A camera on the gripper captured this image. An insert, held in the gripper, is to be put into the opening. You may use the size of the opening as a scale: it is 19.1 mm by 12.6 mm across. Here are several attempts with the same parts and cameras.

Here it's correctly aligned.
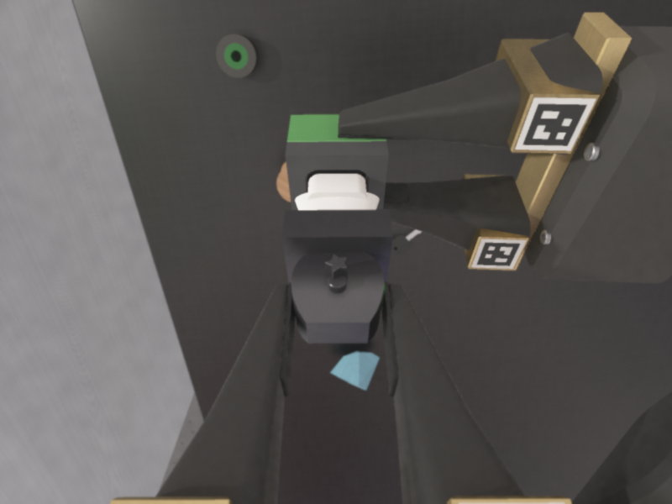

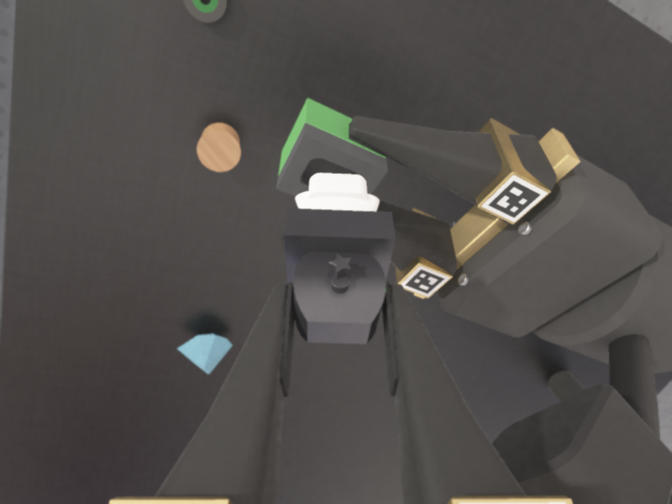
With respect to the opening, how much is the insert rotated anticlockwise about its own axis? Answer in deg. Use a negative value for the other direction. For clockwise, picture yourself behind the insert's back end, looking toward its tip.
24
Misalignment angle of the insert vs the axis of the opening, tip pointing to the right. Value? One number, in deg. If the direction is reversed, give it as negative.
0
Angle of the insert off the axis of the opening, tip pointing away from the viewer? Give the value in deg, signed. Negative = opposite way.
0
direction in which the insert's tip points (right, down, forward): [0.00, -0.74, 0.67]

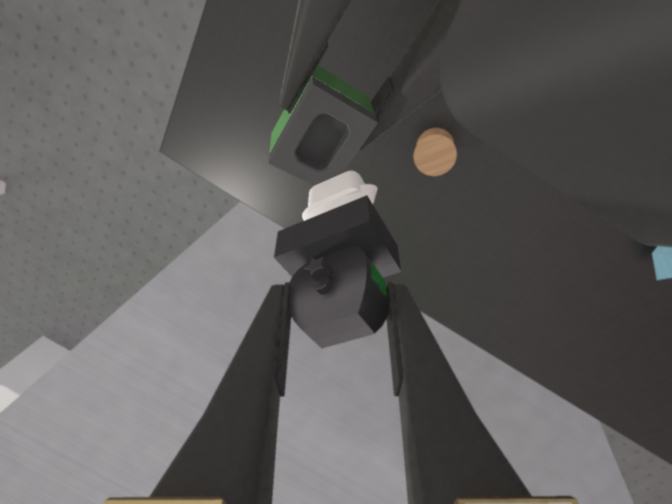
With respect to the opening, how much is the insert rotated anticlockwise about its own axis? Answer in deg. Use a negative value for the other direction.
-30
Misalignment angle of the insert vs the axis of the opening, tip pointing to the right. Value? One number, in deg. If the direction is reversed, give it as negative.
5
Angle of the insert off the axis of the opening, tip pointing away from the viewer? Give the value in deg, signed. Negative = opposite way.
-4
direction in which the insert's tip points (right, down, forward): [0.00, -0.72, 0.69]

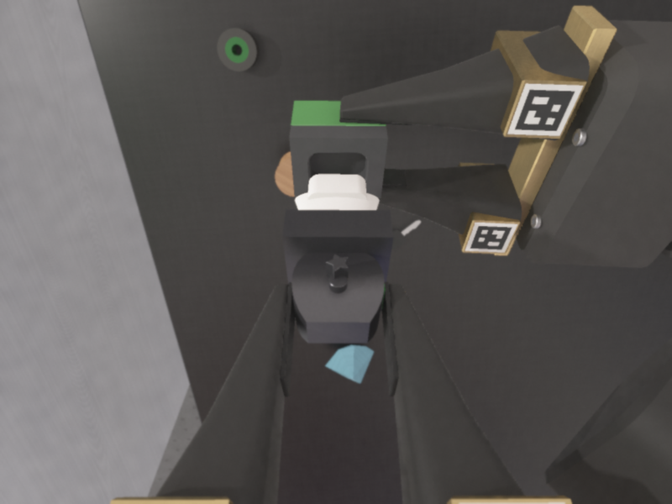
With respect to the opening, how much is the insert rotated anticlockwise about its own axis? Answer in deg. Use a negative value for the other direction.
0
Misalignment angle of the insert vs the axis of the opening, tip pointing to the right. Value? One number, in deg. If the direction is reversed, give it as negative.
0
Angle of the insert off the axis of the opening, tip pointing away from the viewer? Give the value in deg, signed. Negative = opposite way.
0
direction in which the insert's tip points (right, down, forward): [0.00, -0.74, 0.67]

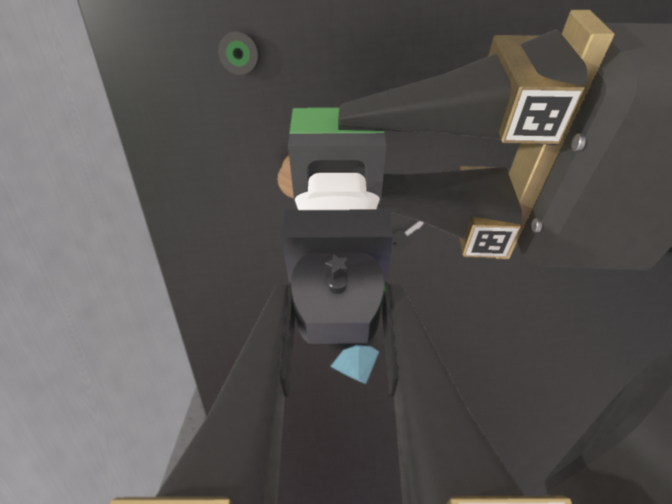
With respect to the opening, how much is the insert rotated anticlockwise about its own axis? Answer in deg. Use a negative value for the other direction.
0
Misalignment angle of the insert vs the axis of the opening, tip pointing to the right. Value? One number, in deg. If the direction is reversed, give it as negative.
0
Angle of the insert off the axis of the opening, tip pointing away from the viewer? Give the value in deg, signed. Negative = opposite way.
0
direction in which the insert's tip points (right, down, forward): [0.00, -0.75, 0.66]

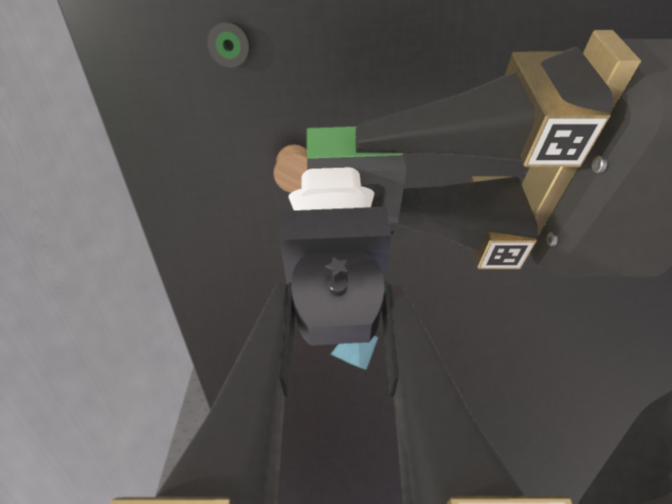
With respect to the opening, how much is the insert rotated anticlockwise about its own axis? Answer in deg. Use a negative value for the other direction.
0
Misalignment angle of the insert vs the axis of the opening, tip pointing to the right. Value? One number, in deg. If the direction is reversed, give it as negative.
0
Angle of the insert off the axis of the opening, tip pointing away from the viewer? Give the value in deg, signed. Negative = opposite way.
0
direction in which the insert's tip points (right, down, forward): [-0.05, -0.78, 0.62]
